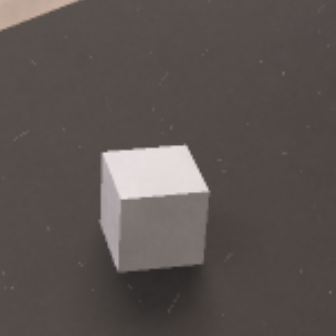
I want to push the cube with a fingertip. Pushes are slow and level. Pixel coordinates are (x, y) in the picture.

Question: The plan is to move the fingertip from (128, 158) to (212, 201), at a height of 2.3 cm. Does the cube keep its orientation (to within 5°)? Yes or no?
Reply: No
